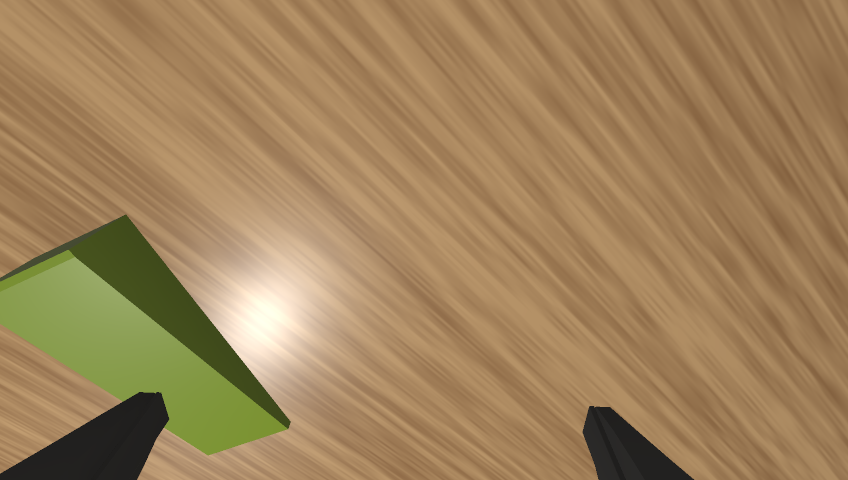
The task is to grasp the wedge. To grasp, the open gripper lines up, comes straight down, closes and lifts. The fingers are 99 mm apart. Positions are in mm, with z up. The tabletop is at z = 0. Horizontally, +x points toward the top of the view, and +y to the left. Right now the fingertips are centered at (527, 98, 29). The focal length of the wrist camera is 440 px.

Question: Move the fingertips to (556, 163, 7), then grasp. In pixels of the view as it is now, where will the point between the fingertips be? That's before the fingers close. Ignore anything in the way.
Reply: (125, 257)

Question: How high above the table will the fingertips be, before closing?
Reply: 7 mm

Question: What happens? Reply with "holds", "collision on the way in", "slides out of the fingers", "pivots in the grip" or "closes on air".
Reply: holds

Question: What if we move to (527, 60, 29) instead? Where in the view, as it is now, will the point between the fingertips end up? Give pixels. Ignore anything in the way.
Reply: (533, 413)

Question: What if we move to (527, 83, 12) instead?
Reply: (438, 363)

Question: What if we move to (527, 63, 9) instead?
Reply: (510, 356)
